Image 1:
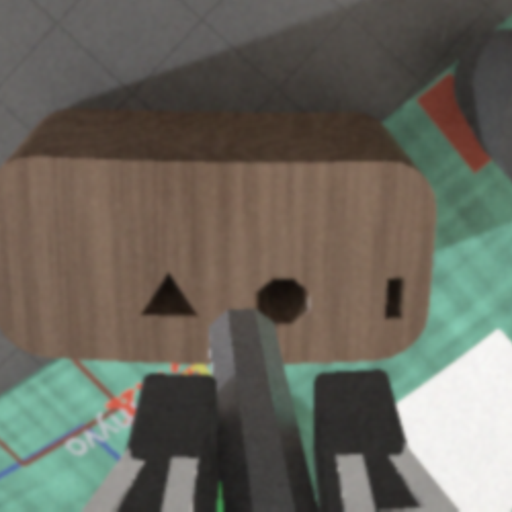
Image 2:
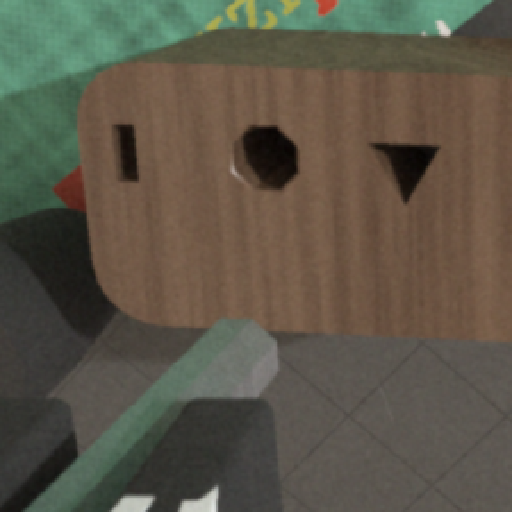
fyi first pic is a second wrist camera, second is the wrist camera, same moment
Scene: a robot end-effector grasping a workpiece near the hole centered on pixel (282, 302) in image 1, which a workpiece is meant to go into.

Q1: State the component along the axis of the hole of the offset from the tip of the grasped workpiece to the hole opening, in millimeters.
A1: 37
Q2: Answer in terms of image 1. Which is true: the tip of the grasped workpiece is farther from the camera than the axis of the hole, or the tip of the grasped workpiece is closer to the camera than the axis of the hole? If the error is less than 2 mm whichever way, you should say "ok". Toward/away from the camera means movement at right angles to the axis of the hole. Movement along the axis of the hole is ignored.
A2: Closer
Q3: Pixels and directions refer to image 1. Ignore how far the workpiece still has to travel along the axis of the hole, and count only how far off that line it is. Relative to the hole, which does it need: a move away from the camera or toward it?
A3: away
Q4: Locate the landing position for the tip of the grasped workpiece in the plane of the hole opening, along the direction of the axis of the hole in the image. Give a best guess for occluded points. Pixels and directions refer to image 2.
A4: (325, 246)
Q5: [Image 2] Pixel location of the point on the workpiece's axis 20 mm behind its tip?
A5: (163, 439)
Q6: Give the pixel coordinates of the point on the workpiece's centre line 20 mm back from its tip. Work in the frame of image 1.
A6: (253, 413)
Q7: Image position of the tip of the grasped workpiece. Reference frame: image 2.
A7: (242, 352)
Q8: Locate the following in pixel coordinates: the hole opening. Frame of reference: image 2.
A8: (264, 159)
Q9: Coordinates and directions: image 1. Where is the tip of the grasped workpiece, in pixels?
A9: (241, 335)
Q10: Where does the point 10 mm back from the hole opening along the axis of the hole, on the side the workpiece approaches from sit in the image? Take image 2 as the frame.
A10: (241, 177)
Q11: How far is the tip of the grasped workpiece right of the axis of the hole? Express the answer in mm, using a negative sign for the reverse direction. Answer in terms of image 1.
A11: -7
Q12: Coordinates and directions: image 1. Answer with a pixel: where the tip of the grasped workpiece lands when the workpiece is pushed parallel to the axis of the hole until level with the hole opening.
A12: (236, 237)
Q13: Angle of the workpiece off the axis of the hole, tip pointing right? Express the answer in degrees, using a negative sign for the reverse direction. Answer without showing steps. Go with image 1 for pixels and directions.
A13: -2
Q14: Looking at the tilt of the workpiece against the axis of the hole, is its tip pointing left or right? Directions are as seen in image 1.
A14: Left
